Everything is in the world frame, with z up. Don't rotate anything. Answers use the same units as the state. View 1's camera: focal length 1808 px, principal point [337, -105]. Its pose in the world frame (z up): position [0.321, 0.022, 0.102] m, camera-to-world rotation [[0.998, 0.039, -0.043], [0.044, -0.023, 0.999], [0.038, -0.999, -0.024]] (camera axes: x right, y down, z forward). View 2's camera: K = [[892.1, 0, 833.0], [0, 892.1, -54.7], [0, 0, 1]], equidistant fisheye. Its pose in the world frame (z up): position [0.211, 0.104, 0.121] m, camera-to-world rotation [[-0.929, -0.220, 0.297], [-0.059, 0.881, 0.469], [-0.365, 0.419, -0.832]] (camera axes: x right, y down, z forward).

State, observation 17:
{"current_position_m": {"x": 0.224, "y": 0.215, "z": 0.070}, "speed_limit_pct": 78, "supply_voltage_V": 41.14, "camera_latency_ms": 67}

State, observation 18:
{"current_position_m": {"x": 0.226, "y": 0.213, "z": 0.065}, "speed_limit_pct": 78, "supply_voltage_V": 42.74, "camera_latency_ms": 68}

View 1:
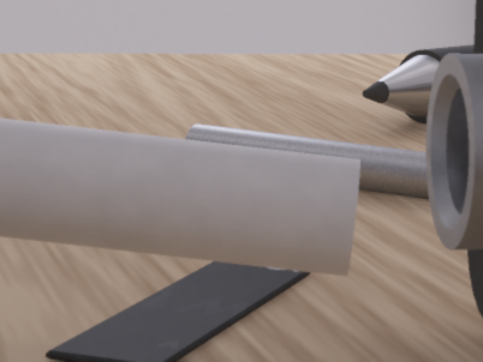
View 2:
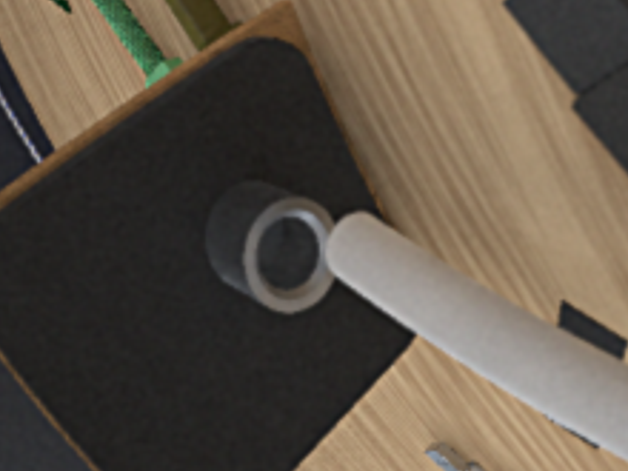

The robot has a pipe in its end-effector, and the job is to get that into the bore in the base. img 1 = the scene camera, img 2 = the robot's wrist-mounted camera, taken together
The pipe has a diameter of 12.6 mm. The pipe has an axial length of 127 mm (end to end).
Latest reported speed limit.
78%

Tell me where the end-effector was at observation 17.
{"x": 0.224, "y": 0.215, "z": 0.070}
